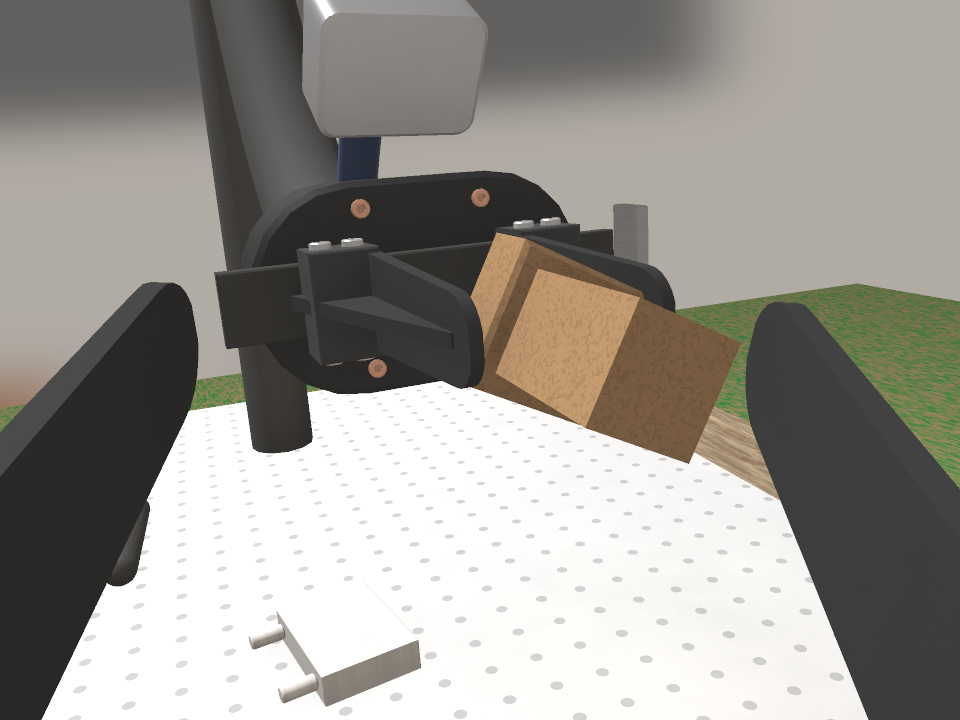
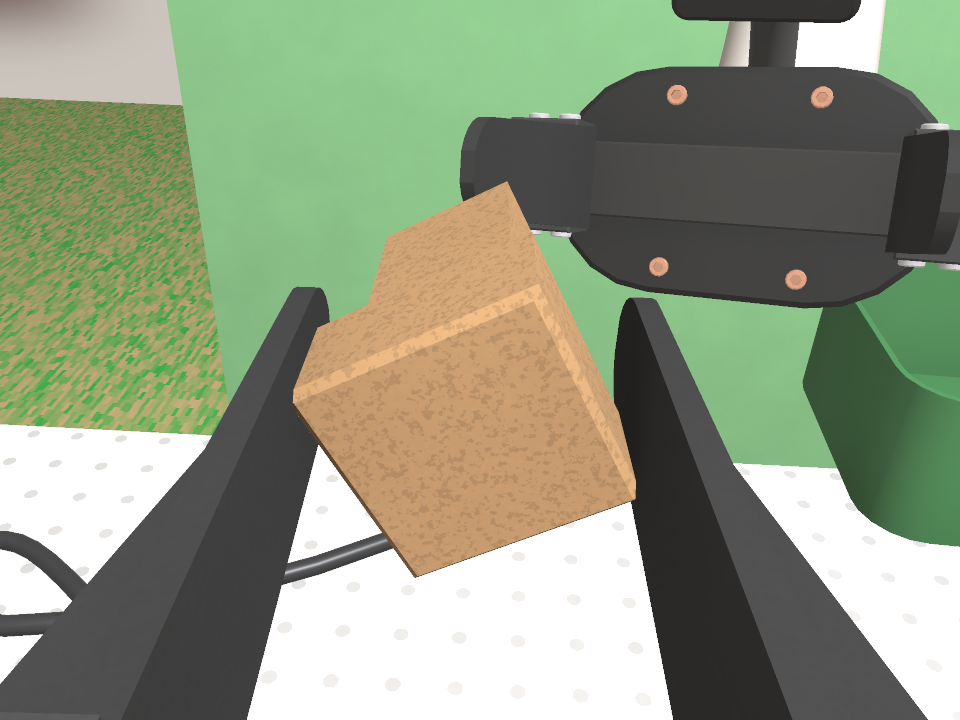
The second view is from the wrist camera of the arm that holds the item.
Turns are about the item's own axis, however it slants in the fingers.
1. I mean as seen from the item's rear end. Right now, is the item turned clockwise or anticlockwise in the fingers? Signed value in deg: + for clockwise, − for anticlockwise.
-28
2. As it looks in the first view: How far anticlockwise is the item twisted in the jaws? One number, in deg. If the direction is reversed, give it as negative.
-28
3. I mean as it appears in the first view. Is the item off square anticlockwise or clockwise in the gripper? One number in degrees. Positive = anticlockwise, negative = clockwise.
-28
